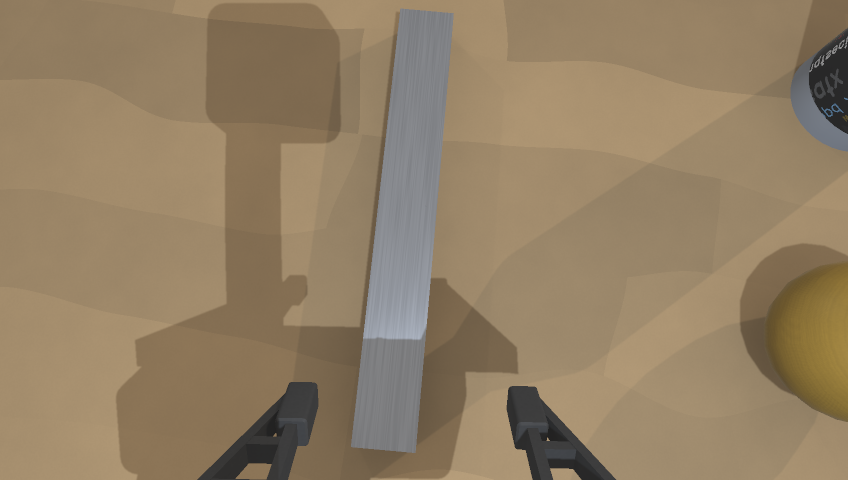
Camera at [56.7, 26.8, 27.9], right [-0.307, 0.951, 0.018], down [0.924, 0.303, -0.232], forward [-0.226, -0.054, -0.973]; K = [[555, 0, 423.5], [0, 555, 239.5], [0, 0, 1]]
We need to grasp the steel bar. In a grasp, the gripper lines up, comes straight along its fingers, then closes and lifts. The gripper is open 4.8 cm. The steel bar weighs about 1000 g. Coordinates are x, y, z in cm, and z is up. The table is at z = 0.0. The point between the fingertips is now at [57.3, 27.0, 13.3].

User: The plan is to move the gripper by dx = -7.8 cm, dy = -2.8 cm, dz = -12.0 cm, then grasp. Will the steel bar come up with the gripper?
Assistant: Yes

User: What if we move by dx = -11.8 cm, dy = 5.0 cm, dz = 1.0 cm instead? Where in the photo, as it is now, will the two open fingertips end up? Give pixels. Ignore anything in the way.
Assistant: [629, 37] and [799, 41]

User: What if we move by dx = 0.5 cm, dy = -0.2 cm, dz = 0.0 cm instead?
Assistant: [303, 409] and [493, 413]
